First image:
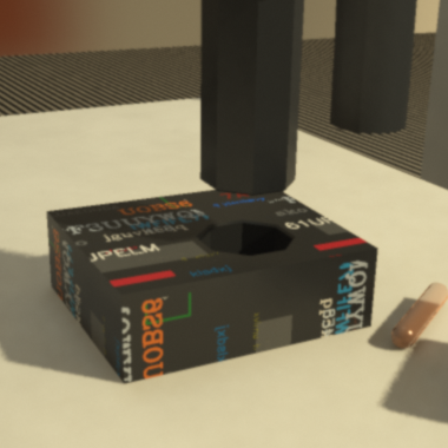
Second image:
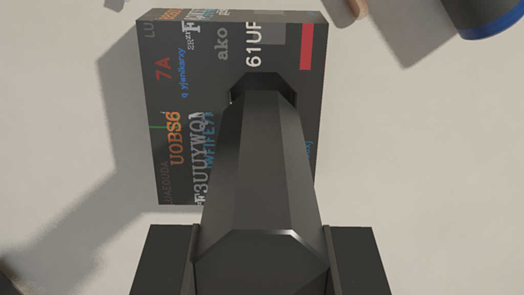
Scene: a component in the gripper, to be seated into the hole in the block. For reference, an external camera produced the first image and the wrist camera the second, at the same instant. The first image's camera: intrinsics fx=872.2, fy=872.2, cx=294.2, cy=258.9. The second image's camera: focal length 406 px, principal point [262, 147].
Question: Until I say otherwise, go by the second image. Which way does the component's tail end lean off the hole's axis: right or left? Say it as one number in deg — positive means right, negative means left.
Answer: 0

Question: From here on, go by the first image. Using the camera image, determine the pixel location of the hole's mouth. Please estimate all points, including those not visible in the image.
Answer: [246, 236]

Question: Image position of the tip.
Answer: [248, 181]

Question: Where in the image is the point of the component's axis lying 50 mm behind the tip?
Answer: [251, 64]

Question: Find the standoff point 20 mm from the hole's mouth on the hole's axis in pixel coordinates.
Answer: [247, 193]

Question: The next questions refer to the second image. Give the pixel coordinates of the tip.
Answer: [260, 124]

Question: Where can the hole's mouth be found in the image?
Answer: [260, 106]

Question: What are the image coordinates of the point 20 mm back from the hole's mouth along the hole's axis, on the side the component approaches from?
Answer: [261, 120]

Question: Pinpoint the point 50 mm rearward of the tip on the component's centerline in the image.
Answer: [260, 176]

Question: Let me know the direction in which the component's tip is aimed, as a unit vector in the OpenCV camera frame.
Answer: [0.00, -0.47, 0.88]

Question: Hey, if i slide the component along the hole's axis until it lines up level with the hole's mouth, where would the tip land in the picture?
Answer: [260, 106]

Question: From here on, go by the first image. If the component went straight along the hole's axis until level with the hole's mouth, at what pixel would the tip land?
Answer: [246, 236]
